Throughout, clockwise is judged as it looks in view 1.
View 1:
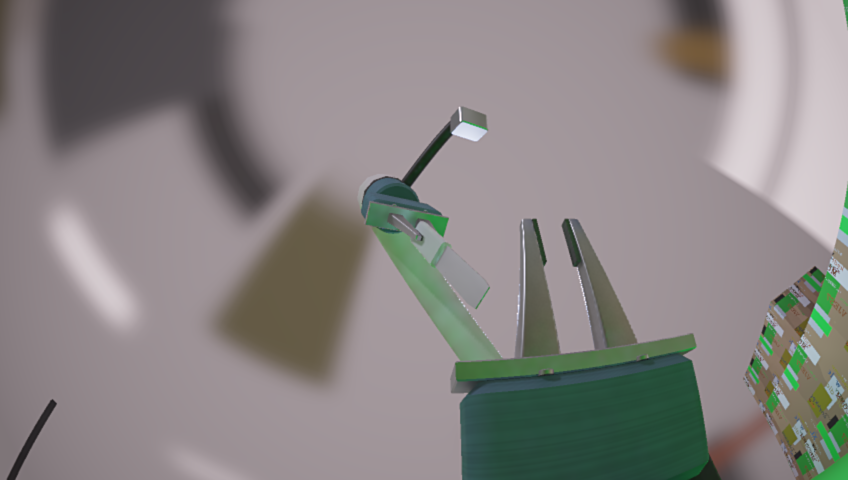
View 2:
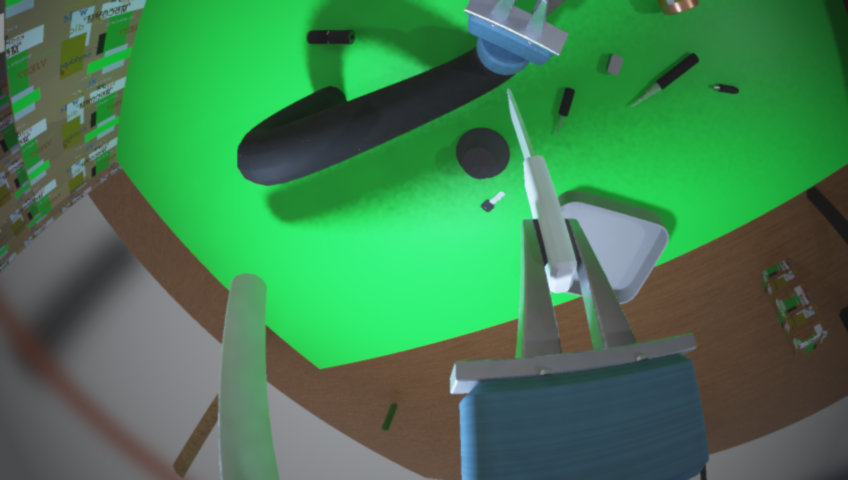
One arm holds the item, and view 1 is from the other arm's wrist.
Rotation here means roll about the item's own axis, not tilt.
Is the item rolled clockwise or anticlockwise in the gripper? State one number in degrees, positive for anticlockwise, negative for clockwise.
-15
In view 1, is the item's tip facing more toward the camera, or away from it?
toward
